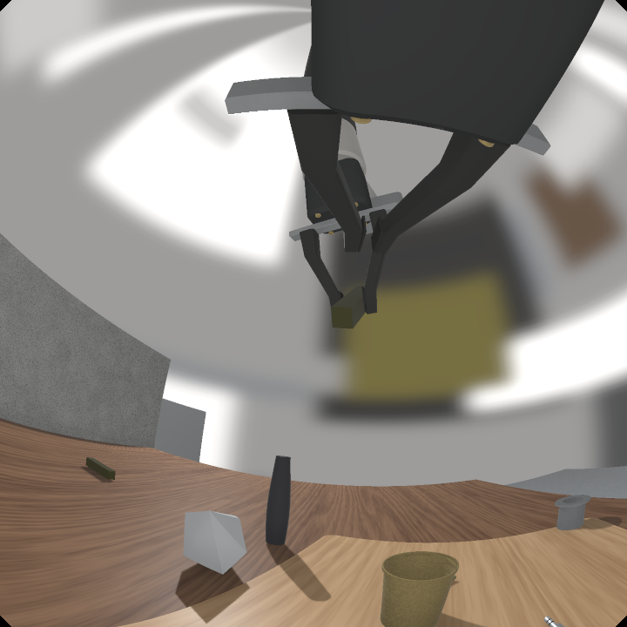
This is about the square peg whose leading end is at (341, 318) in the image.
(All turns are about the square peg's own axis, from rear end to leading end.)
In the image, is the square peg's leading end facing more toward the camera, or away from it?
Toward
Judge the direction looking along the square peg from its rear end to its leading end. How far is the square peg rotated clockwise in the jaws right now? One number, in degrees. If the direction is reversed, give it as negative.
-11
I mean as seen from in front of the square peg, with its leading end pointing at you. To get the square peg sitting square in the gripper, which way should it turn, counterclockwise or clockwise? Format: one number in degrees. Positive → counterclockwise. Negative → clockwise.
11
